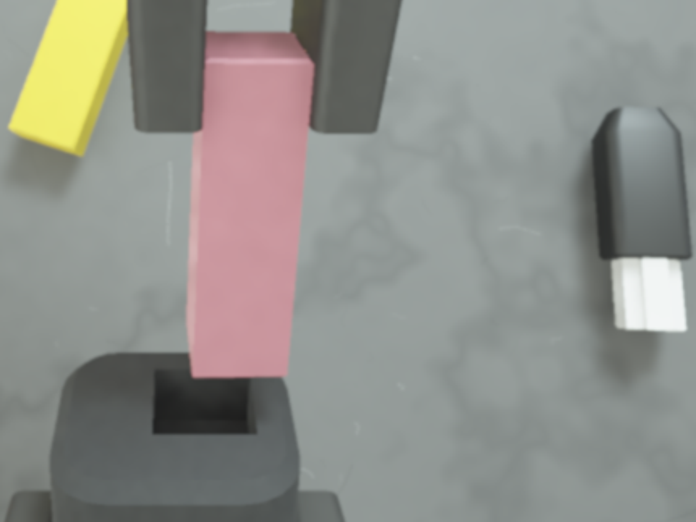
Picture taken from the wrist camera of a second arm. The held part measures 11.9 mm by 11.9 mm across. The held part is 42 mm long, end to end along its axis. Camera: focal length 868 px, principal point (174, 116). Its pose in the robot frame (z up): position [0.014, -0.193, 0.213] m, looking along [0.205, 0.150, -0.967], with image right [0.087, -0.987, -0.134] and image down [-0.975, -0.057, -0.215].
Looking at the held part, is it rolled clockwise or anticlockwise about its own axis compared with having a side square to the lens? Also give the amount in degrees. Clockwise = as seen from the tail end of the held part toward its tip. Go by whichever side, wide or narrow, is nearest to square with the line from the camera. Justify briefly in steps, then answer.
Across its tip, its midline runs from (192, 350) to (275, 349)
Square to the camera, that would run from (192, 346) to (276, 353)
So it's rolled about 8° anticlockwise
Answer: anticlockwise, 8°
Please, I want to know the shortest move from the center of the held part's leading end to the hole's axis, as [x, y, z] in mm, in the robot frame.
[-0.3, 4.0, 0.5]
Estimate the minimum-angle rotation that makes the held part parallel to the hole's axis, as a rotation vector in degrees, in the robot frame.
[-1, 0, 1]
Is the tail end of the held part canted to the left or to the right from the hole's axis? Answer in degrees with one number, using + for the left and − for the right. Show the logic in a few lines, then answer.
Tip at (234, 350)
30 mm back along its center line: (246, 141)
If it were straight, that would be at (240, 140)
The difference has a component of 6.4 px to the right
At about 8.35 px/mm, that's 6.4 / 8.35 = 0.8 mm
Its tail end leans asin(0.8 / 30) = 2° that way, so its tip points to the left
Answer: -2
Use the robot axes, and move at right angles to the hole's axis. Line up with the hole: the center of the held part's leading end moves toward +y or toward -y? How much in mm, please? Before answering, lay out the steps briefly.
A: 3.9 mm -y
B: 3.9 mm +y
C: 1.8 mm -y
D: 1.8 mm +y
Move to the right ≈ -4.0 mm, along [0.05, -0.99, -0.08]
Move further from the camera ≈ -0.2 mm, along [0.54, 0.10, -0.84]
y: -4.0 × -0.99 + -0.2 × 0.1 = 3.9 mm
Answer: B
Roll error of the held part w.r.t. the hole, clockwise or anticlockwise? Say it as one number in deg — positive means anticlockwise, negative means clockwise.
3
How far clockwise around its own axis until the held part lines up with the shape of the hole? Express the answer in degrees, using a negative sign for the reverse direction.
3
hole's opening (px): (203, 400)
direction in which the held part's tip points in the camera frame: [-0.03, 0.93, 0.36]
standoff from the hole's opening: 8.2 mm
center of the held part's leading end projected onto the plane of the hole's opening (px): (232, 400)
